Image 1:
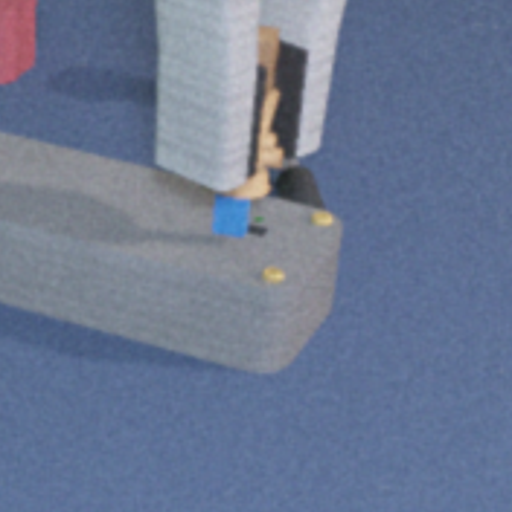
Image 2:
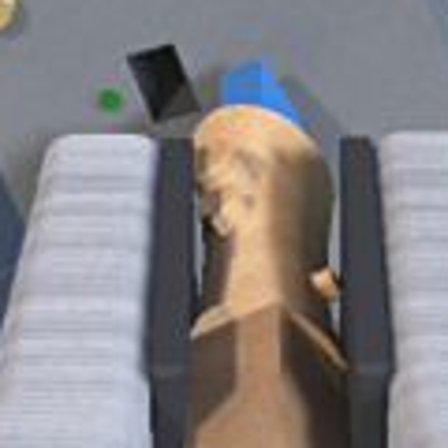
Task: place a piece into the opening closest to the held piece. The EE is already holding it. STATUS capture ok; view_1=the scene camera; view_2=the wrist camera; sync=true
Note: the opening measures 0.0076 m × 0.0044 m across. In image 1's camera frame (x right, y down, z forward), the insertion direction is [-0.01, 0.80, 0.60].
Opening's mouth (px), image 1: (250, 228)
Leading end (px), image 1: (229, 231)
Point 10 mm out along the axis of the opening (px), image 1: (254, 189)
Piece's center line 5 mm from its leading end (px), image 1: (231, 211)
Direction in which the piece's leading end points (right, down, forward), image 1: [0.00, 0.79, 0.61]
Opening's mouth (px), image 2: (163, 83)
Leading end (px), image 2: (259, 94)
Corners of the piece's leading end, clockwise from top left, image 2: (219, 73), (260, 54), (299, 115), (258, 133)
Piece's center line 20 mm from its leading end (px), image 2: (265, 248)
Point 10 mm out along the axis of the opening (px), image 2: (160, 155)
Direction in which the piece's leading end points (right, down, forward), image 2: [-0.02, -0.42, 0.91]
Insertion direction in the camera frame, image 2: [-0.01, -0.42, 0.91]
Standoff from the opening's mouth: 3 mm
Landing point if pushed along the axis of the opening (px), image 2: (259, 76)
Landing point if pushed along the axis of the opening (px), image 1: (228, 241)
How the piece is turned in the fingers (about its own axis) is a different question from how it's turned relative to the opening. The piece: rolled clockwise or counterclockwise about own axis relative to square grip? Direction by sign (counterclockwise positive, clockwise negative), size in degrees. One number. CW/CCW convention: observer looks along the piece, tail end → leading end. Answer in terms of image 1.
28
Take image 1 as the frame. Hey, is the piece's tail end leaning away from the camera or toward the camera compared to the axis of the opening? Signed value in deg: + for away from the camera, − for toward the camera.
-1
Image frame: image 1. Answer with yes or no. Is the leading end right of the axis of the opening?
No
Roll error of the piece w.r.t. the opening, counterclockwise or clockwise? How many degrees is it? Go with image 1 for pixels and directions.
10° counterclockwise
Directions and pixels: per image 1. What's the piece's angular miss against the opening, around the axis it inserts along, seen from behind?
10 degrees counterclockwise
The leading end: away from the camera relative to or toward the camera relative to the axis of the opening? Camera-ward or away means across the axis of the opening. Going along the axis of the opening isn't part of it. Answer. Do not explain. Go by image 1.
Toward
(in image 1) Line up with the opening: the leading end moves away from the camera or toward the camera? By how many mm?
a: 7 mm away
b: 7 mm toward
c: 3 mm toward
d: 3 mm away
a
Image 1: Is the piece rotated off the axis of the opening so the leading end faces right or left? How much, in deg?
0°
